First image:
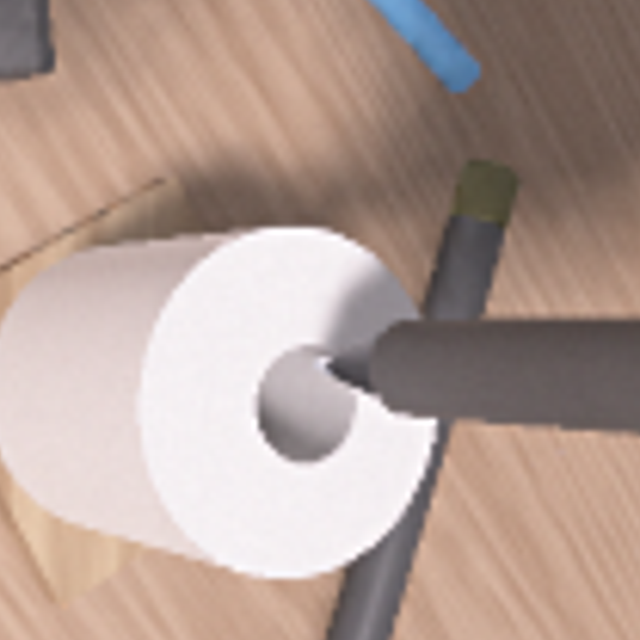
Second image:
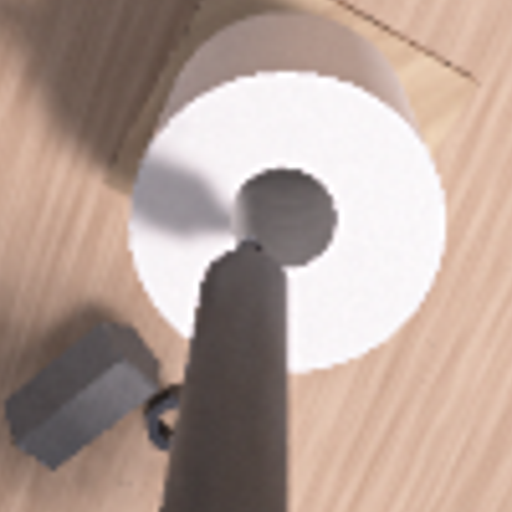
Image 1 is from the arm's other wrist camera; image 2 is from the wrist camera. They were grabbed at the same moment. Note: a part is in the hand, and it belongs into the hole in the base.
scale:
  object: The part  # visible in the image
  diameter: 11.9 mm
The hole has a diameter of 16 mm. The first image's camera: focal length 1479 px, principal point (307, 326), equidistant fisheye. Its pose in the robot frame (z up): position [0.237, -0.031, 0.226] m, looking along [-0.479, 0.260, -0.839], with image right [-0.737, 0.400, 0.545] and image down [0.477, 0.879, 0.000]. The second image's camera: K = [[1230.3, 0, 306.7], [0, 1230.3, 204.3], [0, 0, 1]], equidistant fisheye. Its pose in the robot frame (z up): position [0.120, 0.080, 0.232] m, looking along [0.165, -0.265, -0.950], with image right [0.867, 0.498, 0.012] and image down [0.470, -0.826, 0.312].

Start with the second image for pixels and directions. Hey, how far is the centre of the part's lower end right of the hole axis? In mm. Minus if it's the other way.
-4.7
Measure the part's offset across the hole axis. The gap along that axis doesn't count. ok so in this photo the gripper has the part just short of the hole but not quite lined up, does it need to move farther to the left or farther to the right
farther to the right
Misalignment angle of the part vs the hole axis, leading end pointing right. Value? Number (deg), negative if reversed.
0
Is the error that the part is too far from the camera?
Yes
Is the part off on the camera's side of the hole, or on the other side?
the other side
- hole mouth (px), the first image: (307, 404)
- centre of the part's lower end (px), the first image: (317, 364)
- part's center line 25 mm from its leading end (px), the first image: (433, 368)
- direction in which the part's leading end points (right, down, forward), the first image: [-0.54, 0.00, 0.84]
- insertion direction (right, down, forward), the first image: [-0.54, 0.00, 0.84]
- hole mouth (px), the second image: (283, 219)
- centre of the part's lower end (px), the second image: (249, 238)
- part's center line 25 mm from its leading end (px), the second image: (243, 305)
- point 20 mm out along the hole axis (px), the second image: (282, 268)
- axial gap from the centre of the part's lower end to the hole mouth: 1.7 mm
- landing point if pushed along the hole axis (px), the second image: (250, 234)
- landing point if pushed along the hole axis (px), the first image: (310, 364)
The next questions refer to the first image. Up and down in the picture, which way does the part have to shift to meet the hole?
Down
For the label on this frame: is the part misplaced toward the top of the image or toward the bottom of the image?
Top
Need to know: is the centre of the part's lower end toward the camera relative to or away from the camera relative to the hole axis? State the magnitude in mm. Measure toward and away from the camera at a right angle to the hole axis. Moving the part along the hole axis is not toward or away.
away, 0.1 mm
